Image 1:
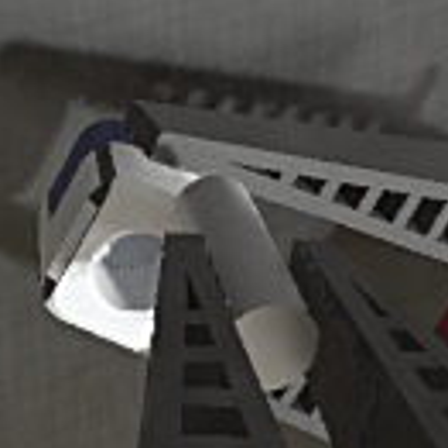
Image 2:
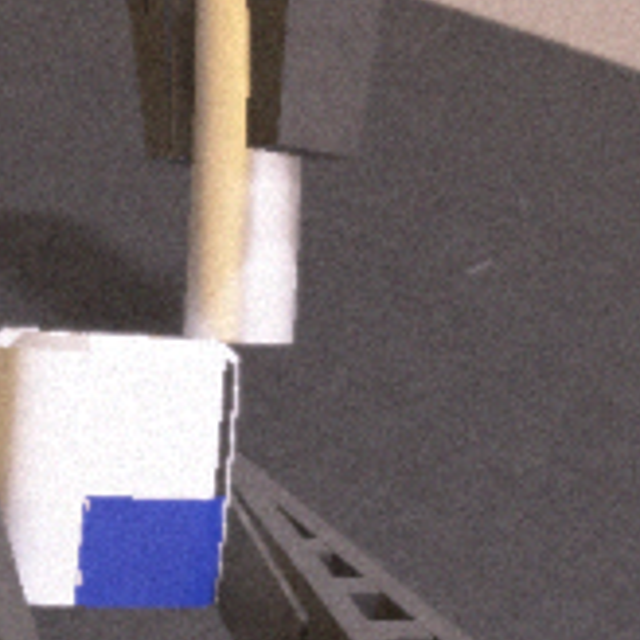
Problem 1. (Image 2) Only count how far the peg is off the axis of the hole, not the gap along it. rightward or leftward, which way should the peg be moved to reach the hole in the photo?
leftward
